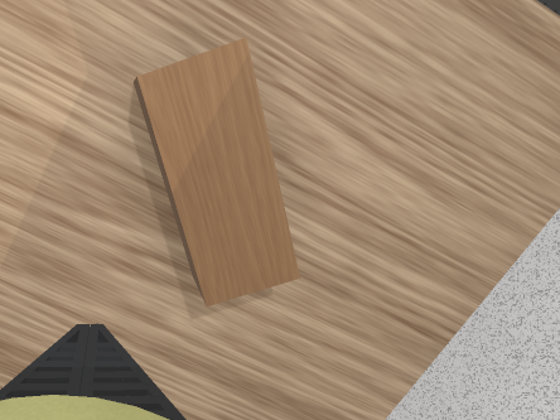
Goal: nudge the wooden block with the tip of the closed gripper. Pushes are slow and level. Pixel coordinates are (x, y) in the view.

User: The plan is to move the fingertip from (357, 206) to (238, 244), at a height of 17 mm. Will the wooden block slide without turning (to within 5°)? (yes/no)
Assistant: no
